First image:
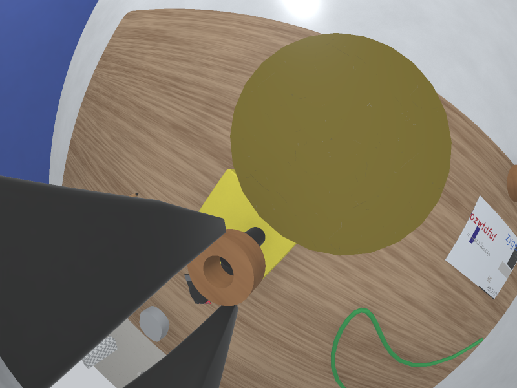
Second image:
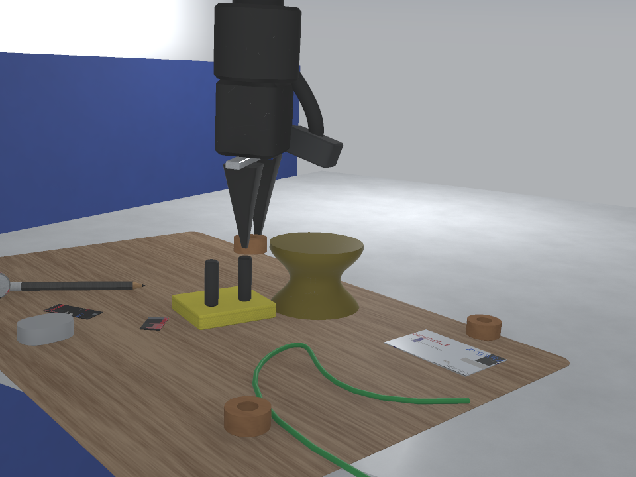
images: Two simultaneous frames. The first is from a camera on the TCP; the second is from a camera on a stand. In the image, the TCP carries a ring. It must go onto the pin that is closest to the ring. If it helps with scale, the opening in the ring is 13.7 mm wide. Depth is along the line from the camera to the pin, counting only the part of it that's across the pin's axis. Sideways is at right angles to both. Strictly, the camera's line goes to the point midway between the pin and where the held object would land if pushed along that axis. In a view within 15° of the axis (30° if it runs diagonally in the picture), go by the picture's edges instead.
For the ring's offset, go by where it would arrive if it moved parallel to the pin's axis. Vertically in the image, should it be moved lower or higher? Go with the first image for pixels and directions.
Higher

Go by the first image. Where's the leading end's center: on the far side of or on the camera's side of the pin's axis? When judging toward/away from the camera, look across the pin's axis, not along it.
camera's side
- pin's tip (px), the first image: (228, 257)
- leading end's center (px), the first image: (233, 261)
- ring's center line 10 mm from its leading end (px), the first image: (222, 269)
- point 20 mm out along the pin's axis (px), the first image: (207, 274)
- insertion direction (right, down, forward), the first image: [0.31, -0.07, 0.95]
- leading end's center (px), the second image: (250, 251)
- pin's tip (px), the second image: (245, 256)
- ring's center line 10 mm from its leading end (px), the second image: (250, 240)
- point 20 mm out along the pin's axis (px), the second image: (245, 235)
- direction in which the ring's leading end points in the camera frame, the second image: [-0.02, 0.98, 0.17]
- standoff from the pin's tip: 5.2 mm
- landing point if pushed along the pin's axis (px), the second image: (250, 257)
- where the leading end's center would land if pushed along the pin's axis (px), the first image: (238, 257)
